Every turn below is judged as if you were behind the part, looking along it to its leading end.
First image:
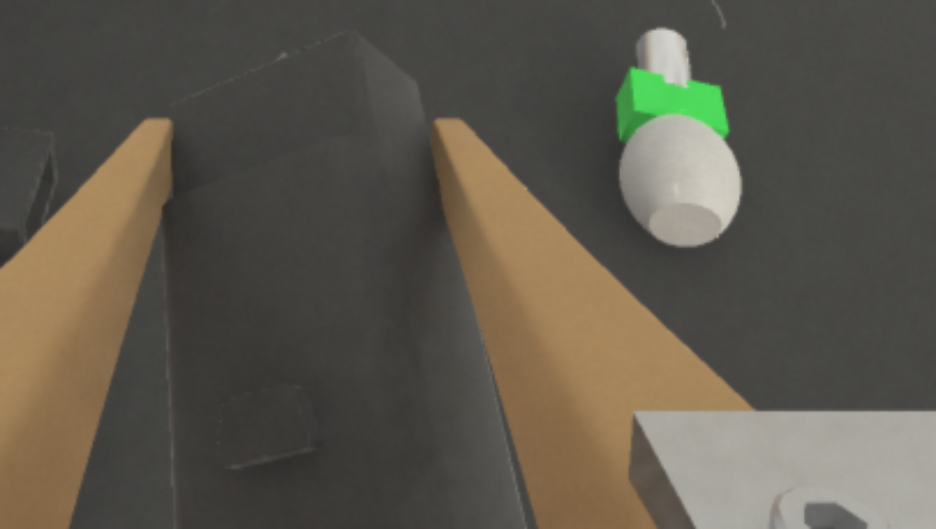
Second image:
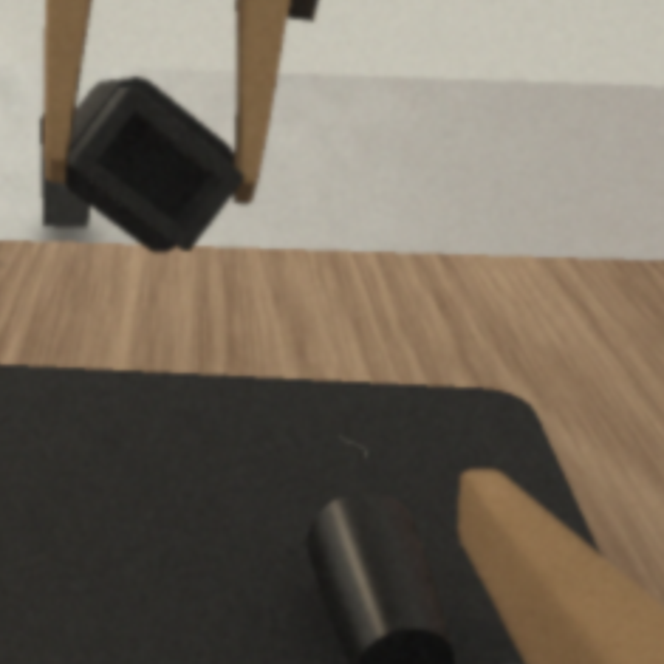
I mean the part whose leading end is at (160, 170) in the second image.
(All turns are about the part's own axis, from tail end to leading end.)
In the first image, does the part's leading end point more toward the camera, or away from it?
away

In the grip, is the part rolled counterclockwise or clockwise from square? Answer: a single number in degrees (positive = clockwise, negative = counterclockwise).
-31
